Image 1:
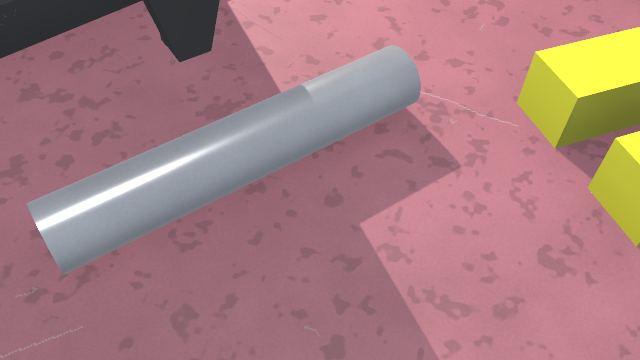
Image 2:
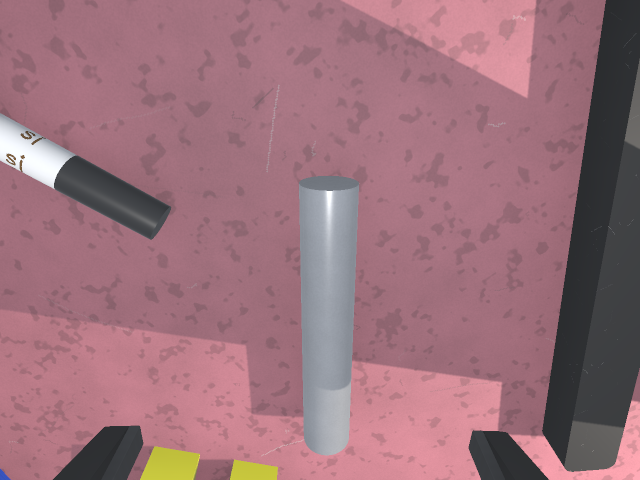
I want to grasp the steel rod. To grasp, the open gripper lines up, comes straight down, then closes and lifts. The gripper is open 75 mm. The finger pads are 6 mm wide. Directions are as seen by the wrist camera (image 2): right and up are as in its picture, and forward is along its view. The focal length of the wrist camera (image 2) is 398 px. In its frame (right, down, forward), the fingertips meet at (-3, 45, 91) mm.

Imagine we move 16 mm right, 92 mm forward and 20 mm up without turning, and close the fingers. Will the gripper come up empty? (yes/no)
no

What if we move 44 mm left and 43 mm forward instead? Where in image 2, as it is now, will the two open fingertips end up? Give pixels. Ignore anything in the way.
(69, 371) and (293, 375)

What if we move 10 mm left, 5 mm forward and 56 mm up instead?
(110, 190) and (419, 198)

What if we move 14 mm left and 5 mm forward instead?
(92, 423) and (403, 427)
